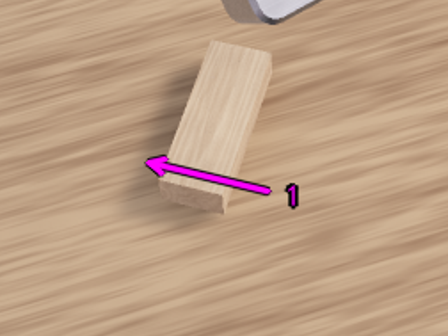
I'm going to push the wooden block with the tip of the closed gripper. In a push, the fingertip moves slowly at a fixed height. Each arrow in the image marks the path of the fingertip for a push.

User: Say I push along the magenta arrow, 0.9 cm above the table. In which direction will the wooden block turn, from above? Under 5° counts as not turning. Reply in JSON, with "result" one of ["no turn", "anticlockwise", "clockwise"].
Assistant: {"result": "clockwise"}
